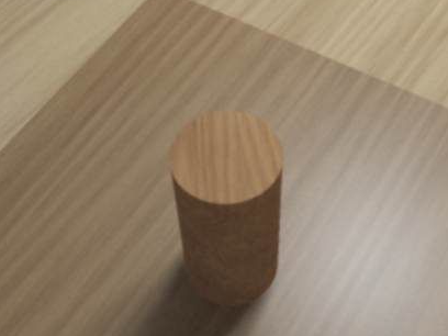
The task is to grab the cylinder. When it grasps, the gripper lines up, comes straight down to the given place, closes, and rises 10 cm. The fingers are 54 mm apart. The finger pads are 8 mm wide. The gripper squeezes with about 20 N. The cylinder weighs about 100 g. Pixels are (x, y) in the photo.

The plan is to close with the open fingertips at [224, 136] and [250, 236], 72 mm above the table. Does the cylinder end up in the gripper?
Yes.
